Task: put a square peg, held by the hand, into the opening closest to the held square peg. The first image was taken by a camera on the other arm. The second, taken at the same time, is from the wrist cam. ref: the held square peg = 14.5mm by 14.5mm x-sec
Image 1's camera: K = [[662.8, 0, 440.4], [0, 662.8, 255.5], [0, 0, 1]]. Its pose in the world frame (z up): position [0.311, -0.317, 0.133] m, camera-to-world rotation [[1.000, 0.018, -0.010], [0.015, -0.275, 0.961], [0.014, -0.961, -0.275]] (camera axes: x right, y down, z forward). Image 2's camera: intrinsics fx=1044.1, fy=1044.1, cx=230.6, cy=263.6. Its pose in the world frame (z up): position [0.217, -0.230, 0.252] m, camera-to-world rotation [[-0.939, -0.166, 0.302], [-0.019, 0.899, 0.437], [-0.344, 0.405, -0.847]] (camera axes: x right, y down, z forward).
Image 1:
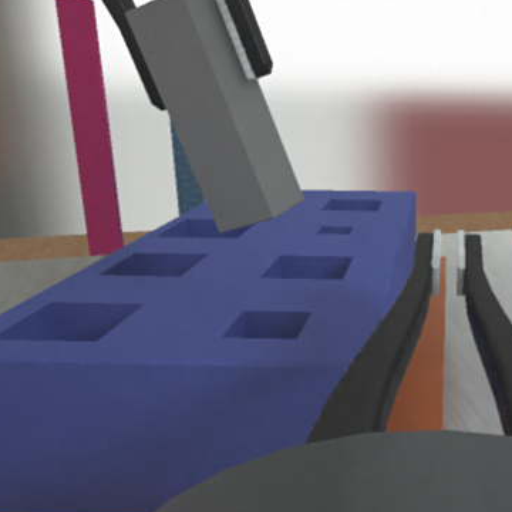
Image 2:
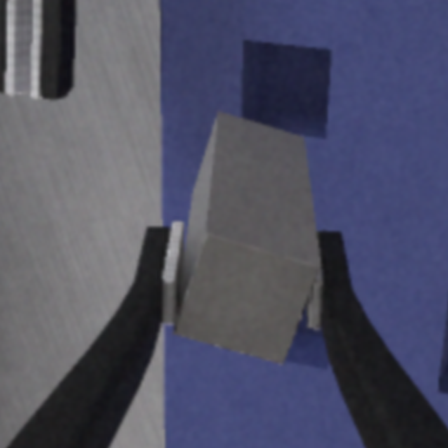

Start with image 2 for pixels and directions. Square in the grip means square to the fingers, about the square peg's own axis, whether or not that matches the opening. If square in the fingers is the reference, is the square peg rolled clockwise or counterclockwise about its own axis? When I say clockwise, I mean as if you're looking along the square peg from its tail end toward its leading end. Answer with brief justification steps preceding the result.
Across its leading end, its midline runs from [205, 151] to [289, 176]
Square in the fingers, that would run from [203, 163] to [292, 165]
So it's rolled about 16° clockwise
Answer: Clockwise

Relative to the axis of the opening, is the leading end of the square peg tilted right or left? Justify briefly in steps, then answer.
Leading end at [247, 164]
30 mm back along its center line: [246, 239]
If it were straight, that would be at [176, 233]
The difference has a component of 66.2 px right
At about 6.79 px/mm, that's 66.2 / 6.79 = 9.7 mm
Its tail end leans asin(9.7 / 30) = 19° that way, so its leading end points left
Answer: Left

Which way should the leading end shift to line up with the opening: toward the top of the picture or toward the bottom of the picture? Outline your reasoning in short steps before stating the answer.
Leading end at [247, 164], opening at [284, 89]
Gap along the axis ≈ 23.8 mm
Pushed straight in, it lands at [290, 122]
Its miss has a component of 31.6 px toward the bottom of the picture
Scale that way ≈ 5.3 px/mm
Offset = 31.6 / 5.3 = 6.0 mm
Answer: Up

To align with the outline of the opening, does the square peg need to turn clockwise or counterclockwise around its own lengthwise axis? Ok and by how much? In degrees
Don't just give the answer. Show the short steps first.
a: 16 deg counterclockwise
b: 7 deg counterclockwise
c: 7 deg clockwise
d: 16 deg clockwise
Across its leading end, its midline runs from [205, 151] to [289, 176]
Matched to the opening, that would run from [203, 163] to [292, 165]
So it's rolled about 16° clockwise
Answer: a

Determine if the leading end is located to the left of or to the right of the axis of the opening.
Right

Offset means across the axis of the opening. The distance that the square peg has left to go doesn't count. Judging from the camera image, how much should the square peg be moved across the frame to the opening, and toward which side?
1.3 mm toward the left

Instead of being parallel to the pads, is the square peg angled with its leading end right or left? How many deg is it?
0 deg
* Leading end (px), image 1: [263, 216]
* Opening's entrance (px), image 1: [268, 324]
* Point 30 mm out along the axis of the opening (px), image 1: [260, 194]
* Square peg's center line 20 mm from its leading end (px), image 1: [228, 131]
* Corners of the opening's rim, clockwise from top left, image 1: [243, 310], [312, 312], [296, 339], [220, 337]
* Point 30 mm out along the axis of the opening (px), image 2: [227, 140]
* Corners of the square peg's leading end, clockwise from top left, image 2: [218, 110], [304, 136], [276, 215], [193, 190]
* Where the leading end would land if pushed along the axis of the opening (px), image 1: [269, 314]

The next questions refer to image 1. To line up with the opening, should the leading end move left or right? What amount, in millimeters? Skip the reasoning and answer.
Left, 0.3 mm
